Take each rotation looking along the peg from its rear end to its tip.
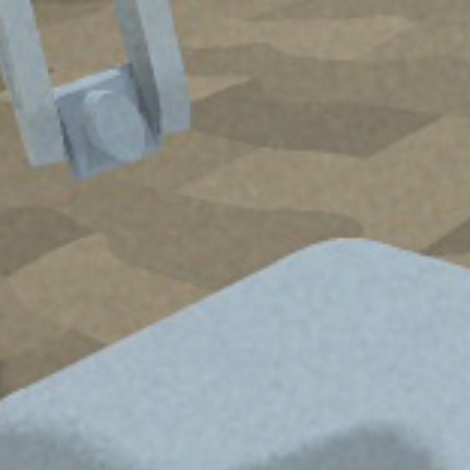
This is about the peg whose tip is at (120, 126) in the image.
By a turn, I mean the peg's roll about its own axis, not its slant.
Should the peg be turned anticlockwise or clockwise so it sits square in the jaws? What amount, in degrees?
Anticlockwise, 7°

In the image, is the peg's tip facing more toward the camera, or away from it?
Toward

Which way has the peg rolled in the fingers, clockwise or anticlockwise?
Clockwise
